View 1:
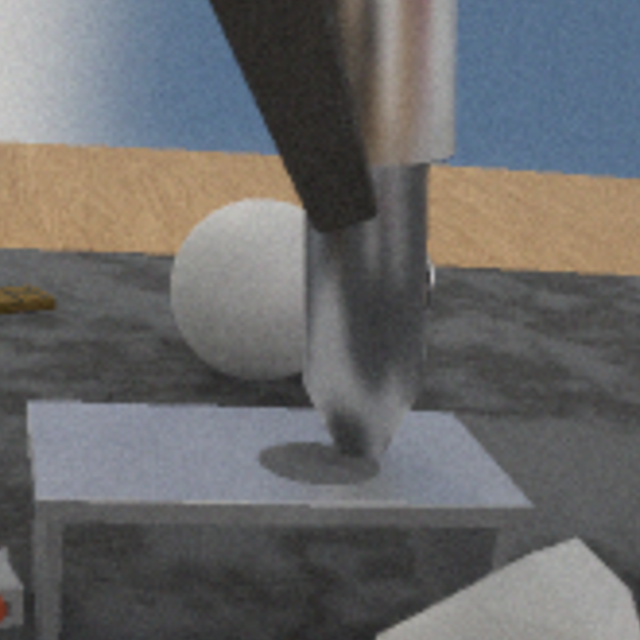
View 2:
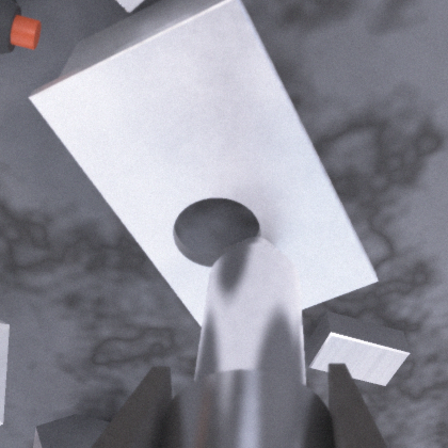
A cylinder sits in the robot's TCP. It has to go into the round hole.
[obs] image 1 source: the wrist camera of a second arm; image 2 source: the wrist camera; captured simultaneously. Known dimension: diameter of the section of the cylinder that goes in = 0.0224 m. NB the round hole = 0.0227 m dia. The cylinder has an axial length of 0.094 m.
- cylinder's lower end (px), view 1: (361, 448)
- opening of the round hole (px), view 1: (319, 463)
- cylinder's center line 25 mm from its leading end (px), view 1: (364, 322)
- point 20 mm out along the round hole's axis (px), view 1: (330, 359)
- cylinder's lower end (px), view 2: (255, 251)
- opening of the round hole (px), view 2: (216, 233)
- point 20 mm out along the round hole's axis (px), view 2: (216, 286)
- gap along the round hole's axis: 0.6 mm
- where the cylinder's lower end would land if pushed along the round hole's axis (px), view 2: (255, 250)
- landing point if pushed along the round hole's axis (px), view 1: (361, 451)

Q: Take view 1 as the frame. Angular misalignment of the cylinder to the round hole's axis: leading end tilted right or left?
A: right

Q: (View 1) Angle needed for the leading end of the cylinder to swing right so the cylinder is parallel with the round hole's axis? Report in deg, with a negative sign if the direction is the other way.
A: -5

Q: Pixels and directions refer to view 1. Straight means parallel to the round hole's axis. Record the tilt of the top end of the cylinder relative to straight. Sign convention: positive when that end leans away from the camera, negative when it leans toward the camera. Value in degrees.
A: -3°

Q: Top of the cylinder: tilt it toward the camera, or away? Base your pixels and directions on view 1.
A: Away

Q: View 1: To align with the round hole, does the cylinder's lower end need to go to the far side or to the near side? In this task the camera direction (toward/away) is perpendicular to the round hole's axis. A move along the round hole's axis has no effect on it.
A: near side
